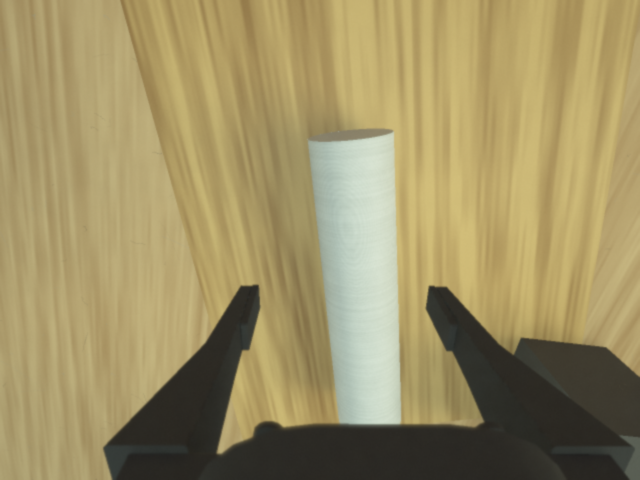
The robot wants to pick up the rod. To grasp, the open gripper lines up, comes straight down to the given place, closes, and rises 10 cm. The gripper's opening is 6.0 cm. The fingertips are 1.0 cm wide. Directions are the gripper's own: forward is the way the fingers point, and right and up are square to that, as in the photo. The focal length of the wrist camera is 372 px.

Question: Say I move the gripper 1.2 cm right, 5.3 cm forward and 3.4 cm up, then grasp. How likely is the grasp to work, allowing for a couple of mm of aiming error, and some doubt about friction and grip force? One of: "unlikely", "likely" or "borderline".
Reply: likely
